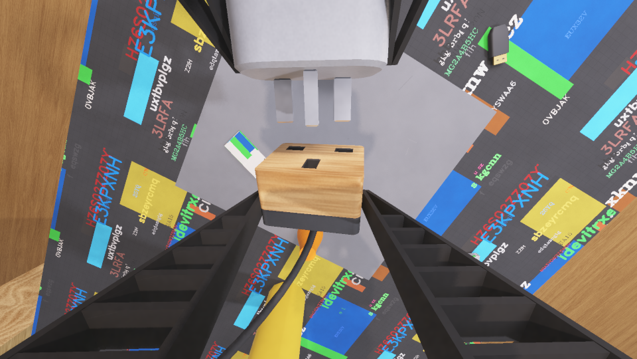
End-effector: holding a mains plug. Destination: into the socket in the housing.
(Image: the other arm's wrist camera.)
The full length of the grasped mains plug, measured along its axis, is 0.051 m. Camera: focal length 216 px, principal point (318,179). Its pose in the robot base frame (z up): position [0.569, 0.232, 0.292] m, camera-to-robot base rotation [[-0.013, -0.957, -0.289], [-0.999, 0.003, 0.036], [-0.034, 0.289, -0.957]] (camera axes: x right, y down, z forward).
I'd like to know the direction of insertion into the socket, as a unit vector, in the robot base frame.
[-0.99, 0.00, -0.17]

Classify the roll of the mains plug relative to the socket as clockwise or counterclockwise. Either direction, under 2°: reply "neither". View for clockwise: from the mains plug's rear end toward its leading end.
Counterclockwise

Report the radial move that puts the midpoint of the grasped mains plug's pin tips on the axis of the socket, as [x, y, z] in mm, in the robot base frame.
[1.2, -0.1, -7.0]

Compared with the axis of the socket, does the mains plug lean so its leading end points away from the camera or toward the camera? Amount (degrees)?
7.7° toward

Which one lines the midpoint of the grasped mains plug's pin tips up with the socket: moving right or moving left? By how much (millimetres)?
0 mm

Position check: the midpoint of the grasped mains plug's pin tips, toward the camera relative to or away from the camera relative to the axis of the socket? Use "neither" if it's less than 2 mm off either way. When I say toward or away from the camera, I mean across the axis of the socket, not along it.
Toward

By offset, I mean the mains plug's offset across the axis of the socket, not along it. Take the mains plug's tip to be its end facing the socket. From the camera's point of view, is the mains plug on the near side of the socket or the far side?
The near side.

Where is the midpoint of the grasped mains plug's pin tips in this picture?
(313,123)

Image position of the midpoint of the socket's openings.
(315,156)

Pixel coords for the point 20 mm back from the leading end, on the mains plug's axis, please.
(311,59)

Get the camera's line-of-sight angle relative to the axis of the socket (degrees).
69.7

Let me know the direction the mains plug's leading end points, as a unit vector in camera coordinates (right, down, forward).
[0.02, 0.95, 0.32]

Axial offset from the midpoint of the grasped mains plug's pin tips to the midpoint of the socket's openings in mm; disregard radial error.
15 mm

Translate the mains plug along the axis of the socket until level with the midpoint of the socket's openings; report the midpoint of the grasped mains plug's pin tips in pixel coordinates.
(314,163)

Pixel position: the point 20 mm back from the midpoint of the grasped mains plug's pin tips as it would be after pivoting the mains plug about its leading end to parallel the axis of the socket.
(311,58)

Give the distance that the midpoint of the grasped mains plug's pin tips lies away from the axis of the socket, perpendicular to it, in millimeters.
7
